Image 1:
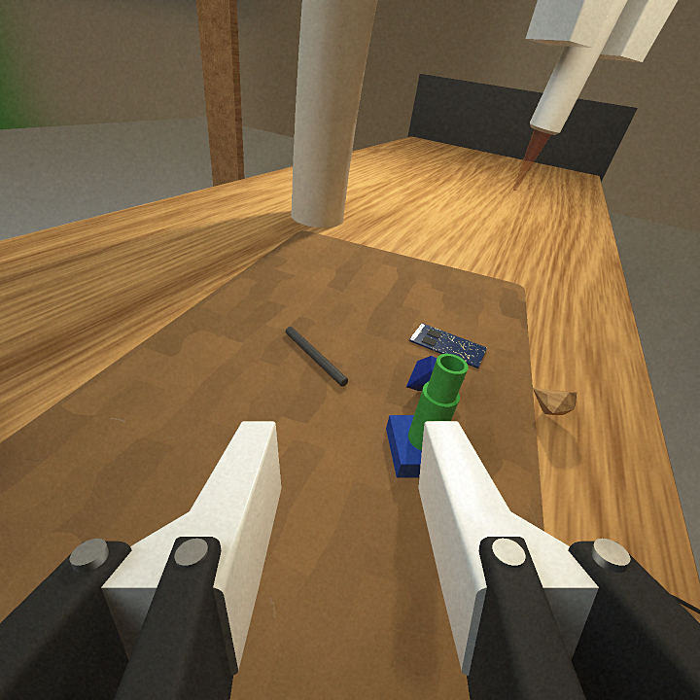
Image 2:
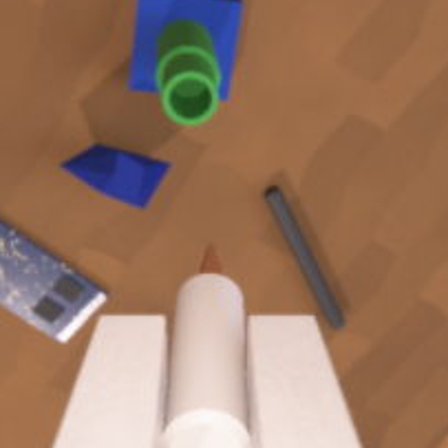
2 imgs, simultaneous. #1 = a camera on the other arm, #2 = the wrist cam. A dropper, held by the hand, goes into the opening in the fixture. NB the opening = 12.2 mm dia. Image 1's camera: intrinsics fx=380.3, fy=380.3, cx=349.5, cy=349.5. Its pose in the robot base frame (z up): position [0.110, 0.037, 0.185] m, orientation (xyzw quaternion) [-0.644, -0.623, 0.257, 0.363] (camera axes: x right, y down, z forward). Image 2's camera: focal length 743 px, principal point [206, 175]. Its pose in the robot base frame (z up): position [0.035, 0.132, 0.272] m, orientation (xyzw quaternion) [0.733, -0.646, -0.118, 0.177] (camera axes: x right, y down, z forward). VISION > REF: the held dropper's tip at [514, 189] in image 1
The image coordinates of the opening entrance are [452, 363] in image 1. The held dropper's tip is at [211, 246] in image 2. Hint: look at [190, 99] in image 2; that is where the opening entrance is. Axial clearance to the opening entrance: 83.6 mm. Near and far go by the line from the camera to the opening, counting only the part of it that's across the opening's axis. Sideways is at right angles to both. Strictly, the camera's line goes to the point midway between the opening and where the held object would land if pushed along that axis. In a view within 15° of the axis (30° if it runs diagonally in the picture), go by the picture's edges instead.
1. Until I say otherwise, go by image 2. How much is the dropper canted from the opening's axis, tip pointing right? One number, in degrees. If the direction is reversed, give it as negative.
4
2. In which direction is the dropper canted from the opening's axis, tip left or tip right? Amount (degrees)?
right, 4°
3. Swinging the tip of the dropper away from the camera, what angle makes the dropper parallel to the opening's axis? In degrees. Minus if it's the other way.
-5
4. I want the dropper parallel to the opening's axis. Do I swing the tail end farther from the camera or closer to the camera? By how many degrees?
farther, 5°
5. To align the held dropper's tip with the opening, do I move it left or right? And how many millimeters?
left, 1 mm
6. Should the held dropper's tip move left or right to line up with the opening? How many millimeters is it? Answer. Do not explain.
left, 1 mm
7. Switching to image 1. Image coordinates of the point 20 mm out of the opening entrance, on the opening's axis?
[464, 330]
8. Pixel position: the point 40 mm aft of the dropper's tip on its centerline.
[579, 56]
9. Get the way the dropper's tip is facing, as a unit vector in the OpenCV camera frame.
[-0.21, 0.74, 0.64]
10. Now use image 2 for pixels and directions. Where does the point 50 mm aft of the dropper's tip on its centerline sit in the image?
[206, 426]
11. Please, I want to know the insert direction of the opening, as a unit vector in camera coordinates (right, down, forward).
[-0.06, -0.41, 0.91]
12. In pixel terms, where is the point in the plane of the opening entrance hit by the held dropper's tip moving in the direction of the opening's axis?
[193, 99]
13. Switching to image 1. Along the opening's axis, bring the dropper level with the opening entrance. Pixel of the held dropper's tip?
[450, 363]
